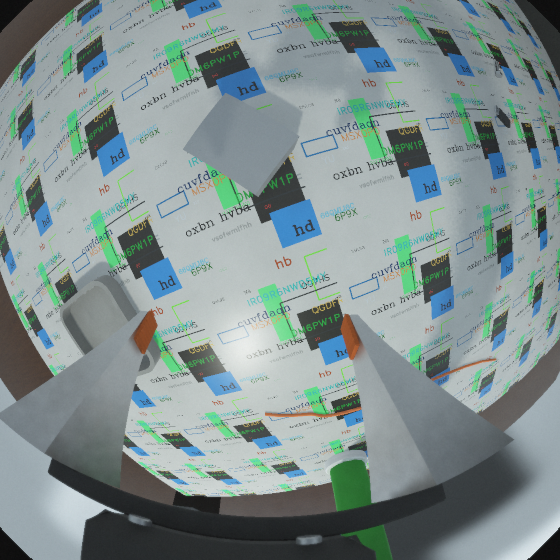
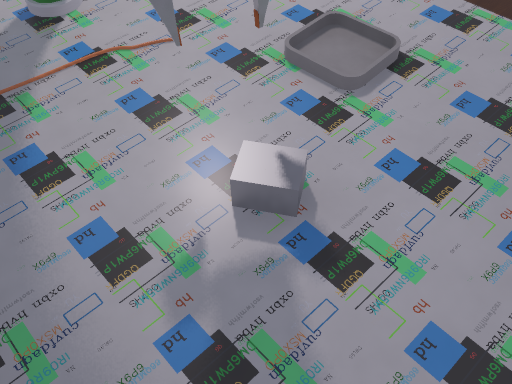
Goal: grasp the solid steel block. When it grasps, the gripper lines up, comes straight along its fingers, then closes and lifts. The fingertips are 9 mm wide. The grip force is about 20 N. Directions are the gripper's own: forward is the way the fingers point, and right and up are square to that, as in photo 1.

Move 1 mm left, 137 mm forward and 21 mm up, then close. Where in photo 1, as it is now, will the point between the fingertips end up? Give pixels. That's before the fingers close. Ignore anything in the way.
[258, 194]

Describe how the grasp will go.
It slips out as the fingers close.
